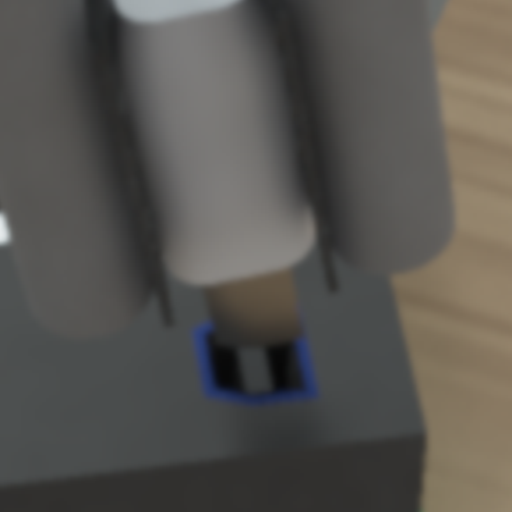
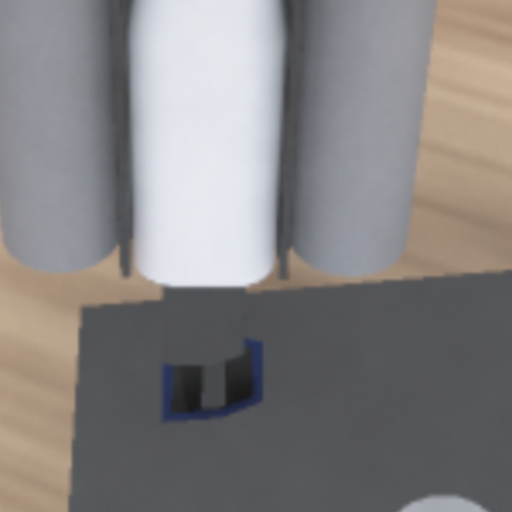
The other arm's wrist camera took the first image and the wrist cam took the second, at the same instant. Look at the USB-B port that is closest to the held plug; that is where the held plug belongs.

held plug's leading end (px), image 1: (254, 310)
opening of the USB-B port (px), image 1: (253, 356)
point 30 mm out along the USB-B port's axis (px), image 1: (257, 121)
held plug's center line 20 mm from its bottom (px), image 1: (222, 164)
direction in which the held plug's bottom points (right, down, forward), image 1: [0.16, 0.60, 0.79]
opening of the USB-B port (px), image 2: (212, 375)
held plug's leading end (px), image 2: (203, 333)
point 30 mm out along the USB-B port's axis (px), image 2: (164, 150)
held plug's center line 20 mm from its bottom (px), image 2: (205, 175)
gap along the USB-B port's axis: 6 mm
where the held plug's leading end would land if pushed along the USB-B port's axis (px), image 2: (212, 375)
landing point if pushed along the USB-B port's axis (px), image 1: (253, 356)
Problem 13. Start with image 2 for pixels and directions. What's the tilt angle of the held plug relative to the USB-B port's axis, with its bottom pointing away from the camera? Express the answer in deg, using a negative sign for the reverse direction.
-0.3
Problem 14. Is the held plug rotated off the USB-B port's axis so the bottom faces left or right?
left
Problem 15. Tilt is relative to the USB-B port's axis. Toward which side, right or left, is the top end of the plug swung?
right
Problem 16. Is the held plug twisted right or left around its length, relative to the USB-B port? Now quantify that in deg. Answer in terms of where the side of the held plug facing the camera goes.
0.0°
